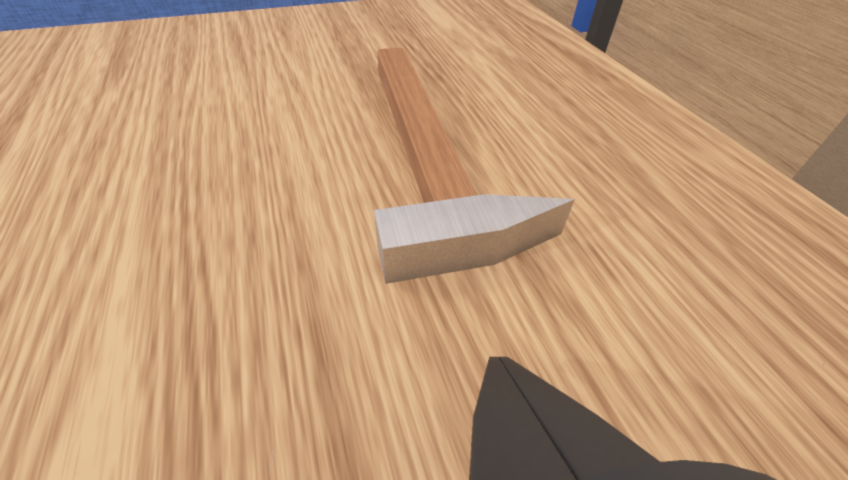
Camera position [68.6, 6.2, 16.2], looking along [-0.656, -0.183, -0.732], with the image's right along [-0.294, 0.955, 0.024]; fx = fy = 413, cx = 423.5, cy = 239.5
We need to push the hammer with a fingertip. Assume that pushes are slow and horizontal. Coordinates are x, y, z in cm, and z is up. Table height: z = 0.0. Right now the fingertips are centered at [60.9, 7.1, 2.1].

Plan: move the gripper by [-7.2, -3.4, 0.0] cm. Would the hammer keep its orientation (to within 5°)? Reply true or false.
true
